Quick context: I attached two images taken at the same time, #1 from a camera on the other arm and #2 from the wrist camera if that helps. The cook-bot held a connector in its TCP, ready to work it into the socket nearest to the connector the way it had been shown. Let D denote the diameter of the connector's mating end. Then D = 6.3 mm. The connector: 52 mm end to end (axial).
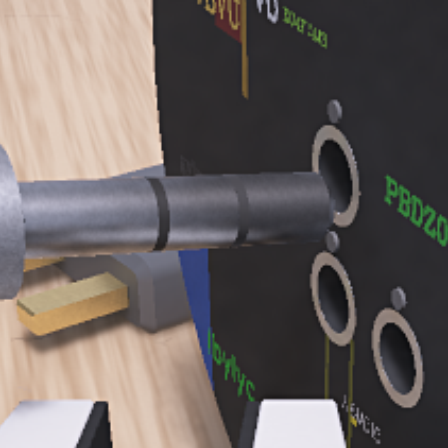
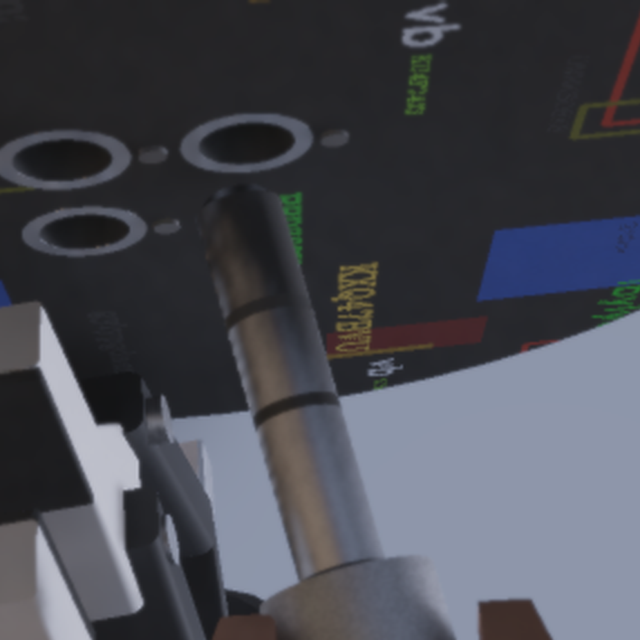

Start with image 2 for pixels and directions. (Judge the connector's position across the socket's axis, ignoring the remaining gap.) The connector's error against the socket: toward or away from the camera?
Away

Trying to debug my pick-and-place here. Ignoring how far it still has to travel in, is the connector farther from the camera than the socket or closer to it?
Farther

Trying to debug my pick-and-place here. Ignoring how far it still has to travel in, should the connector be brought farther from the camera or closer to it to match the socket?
Closer

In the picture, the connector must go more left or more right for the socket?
More right

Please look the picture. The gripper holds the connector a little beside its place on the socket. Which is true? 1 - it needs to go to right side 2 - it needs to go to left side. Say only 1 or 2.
1

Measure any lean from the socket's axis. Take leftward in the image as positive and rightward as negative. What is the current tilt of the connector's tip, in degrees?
8°

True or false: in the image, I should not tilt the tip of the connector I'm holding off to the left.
True
